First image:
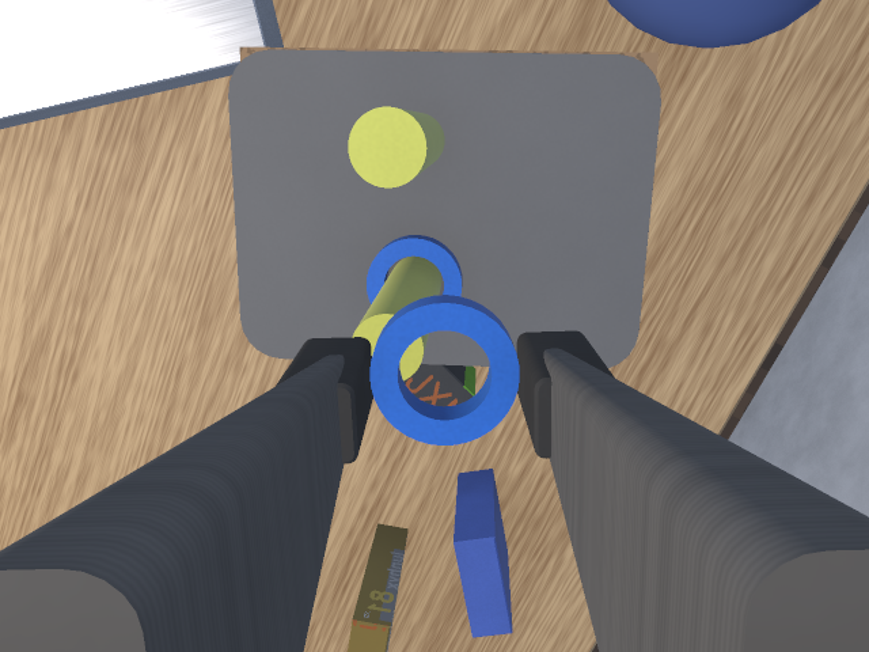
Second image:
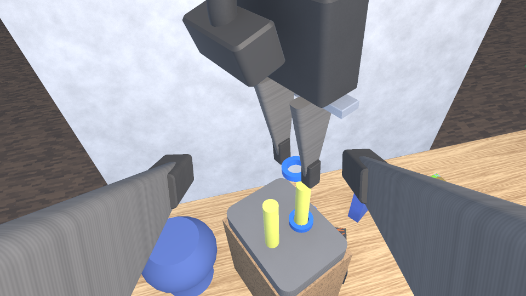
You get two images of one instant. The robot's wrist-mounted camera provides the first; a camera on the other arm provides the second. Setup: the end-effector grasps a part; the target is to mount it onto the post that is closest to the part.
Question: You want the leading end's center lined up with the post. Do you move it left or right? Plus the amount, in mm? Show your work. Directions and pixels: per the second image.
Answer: Leading end at (295,171), post at (303,184)
Gap along the axis ≈ 7.5 mm
Pushed straight on, it lands at (295,177)
Its miss has a component of 8.7 px left
Scale that way ≈ 1.21 px/mm
Offset = 8.7 / 1.21 = 7.2 mm
Answer: Right, 7.2 mm
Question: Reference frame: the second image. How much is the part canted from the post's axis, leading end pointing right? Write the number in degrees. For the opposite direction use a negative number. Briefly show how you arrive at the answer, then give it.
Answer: Leading end at (295,171)
10 mm back along its center line: (295,163)
If it were straight, that would be at (296,163)
The difference has a component of 0.6 px left
At about 1.25 px/mm, that's 0.6 / 1.25 = 0.5 mm
Its rear end leans asin(0.5 / 10) = 3° that way, so its leading end points right
Answer: 3
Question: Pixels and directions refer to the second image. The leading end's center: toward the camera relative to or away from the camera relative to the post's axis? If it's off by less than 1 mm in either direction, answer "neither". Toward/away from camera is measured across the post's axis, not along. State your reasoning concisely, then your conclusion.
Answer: The second image: leading end at (295,171), post at (303,184)
The first image: leading end at (444,364), post at (386,349)
Let g be the gap along the axis, d the offset away from the second image's camera, and s the offset to the right in the second image
s ≈ -7.2 mm
In the second image it looks 10.4 mm out along the axis: 0.61 g + 0.79 d + 0.02 s = 10.4
In the first image it looks 9.6 mm across the axis (right is positive): 0.93 d - 0.36 s = 9.6
Solving: g = 7.5 mm, d = 7.5 mm
Answer: Away
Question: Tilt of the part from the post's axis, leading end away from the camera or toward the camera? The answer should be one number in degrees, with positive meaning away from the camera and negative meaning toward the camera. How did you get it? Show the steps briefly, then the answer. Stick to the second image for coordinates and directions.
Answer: If it were straight, the part would be seen about 40° from end-on
It's seen about 42° from end-on
Its rear end leans 42 - 40 = 2° away from the camera, so its leading end points toward the camera
Answer: -2
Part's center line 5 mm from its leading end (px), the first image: (444,373)
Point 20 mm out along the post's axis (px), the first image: (369,389)
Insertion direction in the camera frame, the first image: [0.06, -0.27, 0.96]
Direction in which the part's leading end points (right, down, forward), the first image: [0.01, -0.25, 0.97]
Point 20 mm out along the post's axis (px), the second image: (305,169)
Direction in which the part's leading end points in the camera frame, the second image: [0.09, 0.72, 0.69]
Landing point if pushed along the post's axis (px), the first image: (446,350)
